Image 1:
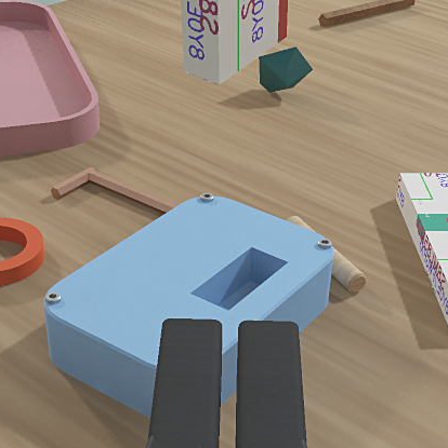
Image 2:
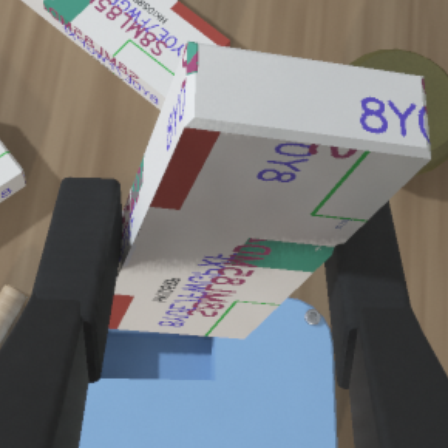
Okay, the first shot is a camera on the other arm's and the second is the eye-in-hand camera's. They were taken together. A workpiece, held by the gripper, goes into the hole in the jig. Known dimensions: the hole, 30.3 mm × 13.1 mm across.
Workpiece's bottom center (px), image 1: (236, 56)
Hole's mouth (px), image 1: (240, 277)
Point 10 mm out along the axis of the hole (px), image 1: (242, 247)
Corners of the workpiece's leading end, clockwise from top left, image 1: (189, 73), (253, 30), (281, 40), (218, 85)
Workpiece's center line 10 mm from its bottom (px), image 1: (236, 18)
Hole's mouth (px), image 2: (155, 353)
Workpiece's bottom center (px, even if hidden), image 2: (171, 306)
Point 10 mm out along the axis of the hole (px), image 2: (157, 345)
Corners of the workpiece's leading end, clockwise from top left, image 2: (103, 278), (239, 290), (238, 335), (99, 324)
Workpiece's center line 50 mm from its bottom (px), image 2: (240, 204)
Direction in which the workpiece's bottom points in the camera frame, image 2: [-0.25, 0.40, 0.88]
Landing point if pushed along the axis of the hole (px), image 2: (158, 368)
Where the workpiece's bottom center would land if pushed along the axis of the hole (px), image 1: (228, 274)
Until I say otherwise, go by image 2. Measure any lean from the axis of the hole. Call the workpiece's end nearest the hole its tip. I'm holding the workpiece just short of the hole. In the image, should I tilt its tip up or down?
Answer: Up
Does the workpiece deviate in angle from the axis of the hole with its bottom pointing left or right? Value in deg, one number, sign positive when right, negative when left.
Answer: -8
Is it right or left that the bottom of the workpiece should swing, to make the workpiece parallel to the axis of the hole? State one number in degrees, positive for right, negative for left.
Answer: 8
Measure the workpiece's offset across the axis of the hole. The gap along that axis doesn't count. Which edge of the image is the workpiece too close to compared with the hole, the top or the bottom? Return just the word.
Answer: bottom
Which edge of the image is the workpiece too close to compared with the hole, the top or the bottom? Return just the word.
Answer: bottom
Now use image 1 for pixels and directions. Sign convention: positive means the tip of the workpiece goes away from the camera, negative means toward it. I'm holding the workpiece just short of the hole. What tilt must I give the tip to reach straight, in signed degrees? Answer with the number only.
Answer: -8
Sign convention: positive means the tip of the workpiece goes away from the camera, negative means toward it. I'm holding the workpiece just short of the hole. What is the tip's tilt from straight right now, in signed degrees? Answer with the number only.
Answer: 8
